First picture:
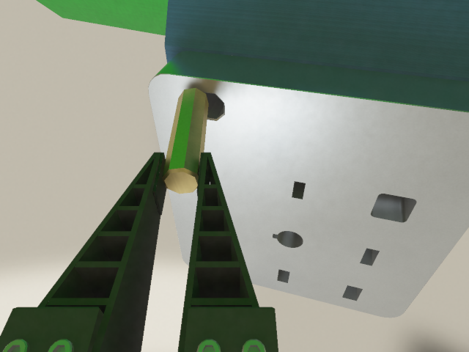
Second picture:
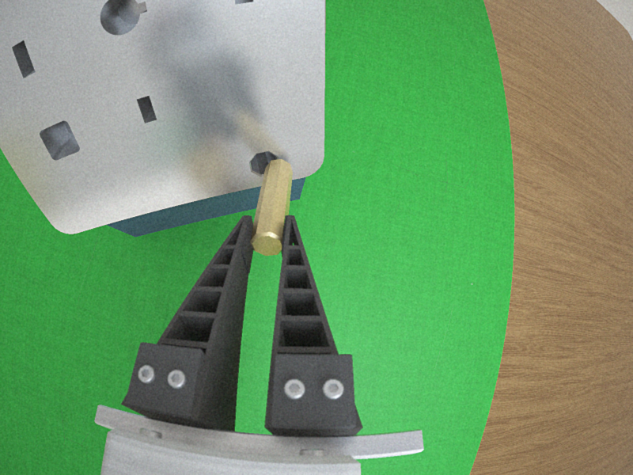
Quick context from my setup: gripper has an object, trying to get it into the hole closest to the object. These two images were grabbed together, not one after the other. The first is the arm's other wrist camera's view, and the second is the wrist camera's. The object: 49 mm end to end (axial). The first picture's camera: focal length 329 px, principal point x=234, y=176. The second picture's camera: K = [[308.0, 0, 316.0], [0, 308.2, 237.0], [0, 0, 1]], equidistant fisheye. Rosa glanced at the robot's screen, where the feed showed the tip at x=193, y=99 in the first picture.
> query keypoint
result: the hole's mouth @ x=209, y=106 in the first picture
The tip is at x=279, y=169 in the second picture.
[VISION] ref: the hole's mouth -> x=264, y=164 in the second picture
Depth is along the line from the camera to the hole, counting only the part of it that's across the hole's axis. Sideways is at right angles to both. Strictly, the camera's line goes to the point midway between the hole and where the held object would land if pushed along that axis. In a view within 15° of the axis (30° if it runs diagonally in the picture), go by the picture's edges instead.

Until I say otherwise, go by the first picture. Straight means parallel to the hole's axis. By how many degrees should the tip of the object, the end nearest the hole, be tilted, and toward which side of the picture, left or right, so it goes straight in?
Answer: 15° to the right

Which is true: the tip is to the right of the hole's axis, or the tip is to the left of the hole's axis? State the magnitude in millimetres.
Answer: 7.5 mm left

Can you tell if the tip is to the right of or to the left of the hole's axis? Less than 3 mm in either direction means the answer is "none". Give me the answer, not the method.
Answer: left
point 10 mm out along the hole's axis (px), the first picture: x=202, y=118
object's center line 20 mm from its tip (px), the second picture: x=275, y=195
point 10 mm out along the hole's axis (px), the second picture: x=267, y=176
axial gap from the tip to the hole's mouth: 1.7 mm
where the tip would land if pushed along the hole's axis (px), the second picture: x=278, y=167
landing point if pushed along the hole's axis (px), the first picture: x=195, y=97
